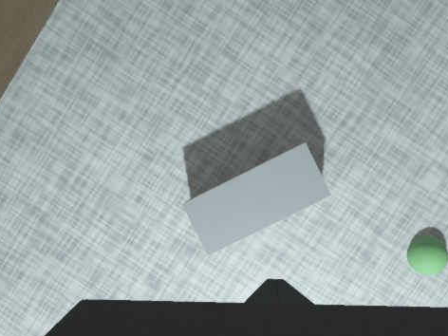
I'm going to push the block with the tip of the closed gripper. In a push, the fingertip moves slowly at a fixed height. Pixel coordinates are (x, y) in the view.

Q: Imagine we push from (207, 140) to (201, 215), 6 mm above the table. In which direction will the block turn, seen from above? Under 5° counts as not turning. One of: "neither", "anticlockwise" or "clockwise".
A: anticlockwise
